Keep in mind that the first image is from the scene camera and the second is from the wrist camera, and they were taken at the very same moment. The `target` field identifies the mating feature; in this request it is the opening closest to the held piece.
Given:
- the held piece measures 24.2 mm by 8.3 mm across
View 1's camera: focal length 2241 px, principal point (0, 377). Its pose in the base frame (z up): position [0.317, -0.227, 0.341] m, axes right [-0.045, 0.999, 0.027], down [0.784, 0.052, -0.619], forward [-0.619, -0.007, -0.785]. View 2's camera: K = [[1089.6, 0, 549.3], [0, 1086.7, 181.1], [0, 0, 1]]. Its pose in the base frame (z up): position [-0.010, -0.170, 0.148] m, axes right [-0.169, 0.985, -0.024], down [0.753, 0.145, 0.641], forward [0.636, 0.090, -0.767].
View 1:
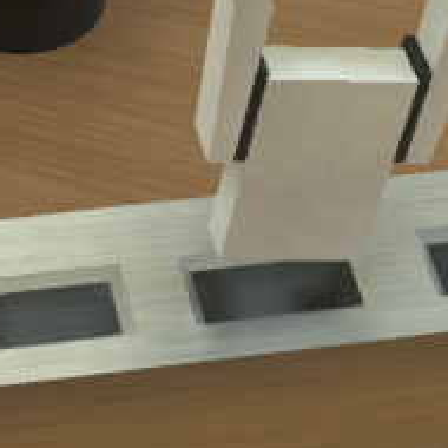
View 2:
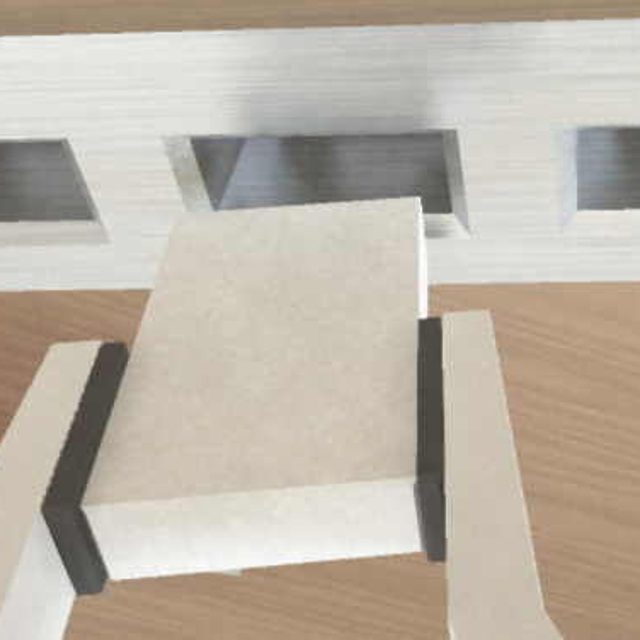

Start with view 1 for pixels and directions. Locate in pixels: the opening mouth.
(278, 280)
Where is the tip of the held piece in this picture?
(284, 245)
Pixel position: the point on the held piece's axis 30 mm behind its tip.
(326, 101)
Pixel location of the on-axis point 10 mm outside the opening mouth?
(286, 240)
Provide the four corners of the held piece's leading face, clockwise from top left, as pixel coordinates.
(211, 231), (345, 231), (356, 260), (221, 261)
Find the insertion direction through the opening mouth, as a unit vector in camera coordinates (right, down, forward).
[-0.03, 0.62, 0.79]
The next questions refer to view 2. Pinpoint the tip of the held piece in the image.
(305, 235)
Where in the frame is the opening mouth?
(321, 188)
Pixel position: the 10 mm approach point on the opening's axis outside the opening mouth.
(302, 251)
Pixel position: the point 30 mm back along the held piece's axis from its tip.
(271, 456)
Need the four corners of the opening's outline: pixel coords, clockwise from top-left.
(183, 150), (440, 144), (451, 225), (210, 229)
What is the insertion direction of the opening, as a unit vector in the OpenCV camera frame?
[0.02, -0.64, 0.77]
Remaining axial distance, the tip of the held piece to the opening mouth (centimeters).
0.81 cm
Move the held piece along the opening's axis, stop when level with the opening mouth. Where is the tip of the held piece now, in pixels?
(320, 185)
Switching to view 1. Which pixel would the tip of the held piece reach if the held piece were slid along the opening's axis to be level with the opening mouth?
(277, 278)
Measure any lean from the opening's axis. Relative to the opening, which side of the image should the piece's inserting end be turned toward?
Right
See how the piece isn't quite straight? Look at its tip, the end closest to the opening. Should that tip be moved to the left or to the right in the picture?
Right
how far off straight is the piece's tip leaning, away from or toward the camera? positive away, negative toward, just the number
-8°
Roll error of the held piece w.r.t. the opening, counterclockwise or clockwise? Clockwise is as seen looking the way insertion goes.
Clockwise
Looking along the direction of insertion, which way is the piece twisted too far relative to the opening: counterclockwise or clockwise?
clockwise
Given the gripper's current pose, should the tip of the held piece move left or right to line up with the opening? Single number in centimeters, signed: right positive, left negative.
0.02
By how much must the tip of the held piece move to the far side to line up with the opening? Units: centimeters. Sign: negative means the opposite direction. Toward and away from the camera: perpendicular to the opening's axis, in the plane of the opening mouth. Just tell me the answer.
-0.05
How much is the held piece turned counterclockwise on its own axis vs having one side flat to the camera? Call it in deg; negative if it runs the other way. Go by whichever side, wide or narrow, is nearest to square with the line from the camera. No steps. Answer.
24
